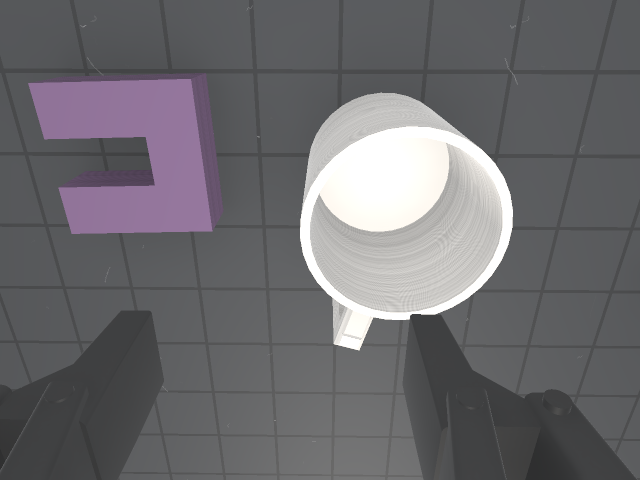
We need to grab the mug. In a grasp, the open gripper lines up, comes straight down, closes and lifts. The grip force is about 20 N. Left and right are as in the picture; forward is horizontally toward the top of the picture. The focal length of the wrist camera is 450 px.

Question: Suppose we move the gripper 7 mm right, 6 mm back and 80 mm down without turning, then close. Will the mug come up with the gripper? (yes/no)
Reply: yes
